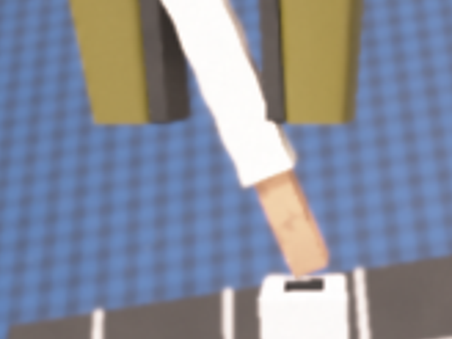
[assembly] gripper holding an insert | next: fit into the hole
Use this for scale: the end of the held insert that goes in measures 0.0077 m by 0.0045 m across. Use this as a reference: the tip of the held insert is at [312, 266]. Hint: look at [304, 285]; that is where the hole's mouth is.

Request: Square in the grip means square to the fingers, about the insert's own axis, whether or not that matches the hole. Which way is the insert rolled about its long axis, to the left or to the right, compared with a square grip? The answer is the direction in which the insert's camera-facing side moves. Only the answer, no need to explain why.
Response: right

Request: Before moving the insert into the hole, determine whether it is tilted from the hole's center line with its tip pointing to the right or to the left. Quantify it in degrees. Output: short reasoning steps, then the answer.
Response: Tip at [312, 266]
30 mm back along its center line: [216, 44]
If it were straight, that would be at [301, 27]
The difference has a component of 85.0 px to the left
At about 8.16 px/mm, that's 85.0 / 8.16 = 10.4 mm
Its rear end leans asin(10.4 / 30) = 20° that way, so its tip points to the right
=> 20° right

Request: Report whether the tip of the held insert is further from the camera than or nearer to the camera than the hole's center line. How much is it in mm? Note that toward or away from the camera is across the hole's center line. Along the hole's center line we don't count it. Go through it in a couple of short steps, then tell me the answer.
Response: Tip at [312, 266], hole at [304, 285]
Gap along the axis ≈ 1.0 mm
Pushed straight in, it lands at [312, 273]
Its miss has a component of 11.5 px further from the camera
Scale that way ≈ 1.47 px/mm
Offset = 11.5 / 1.47 = 7.8 mm
=> 7.8 mm further

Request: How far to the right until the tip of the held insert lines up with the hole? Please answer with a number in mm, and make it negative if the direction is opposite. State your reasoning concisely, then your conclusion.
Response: Tip at [312, 266], hole at [304, 285]
Gap along the axis ≈ 1.0 mm
Pushed straight in, it lands at [312, 273]
Its miss has a component of 9.1 px to the right
Scale that way ≈ 7.8 px/mm
Offset = 9.1 / 7.8 = 1.2 mm
=> -1.2

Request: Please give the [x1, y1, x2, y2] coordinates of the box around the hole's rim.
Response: [281, 278, 325, 293]

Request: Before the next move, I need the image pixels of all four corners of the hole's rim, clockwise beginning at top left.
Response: [284, 279], [325, 278], [325, 291], [281, 293]

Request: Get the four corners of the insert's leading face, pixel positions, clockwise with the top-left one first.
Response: [298, 266], [328, 254], [327, 266], [294, 278]

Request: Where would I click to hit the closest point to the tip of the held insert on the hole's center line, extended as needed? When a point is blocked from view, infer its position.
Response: [303, 278]
